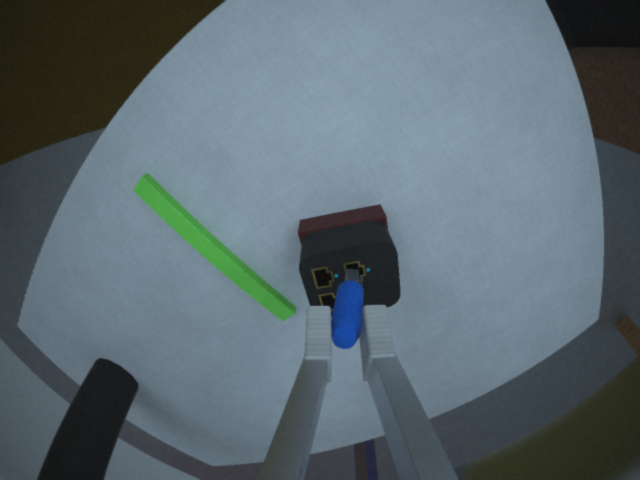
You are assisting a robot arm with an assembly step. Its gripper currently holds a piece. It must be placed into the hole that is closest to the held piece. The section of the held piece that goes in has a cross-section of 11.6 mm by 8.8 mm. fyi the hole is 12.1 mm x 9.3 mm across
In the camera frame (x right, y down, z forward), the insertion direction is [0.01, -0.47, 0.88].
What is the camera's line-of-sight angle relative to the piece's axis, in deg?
30
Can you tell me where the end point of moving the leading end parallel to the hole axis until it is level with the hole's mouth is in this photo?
(350, 266)
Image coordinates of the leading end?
(352, 278)
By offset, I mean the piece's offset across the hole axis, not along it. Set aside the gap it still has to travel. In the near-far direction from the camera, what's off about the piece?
It's too near the camera.
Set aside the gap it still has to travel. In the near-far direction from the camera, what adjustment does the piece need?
Move it farther from the camera.
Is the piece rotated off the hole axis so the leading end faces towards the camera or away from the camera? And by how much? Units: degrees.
7° away
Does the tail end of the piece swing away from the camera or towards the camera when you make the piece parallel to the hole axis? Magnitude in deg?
7° away
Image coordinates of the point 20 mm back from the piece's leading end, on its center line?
(349, 300)
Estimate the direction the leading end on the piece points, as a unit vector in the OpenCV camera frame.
[0.16, -0.38, 0.91]
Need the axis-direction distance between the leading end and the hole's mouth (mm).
12.0
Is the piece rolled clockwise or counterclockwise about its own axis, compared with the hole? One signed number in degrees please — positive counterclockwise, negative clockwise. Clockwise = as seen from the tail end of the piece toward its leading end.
-12
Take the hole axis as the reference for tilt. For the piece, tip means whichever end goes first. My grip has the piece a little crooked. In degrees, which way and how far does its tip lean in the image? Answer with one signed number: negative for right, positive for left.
-8°
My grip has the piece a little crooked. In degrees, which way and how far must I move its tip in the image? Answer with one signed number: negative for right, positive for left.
8°
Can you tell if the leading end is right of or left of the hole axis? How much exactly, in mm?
1.1 mm left
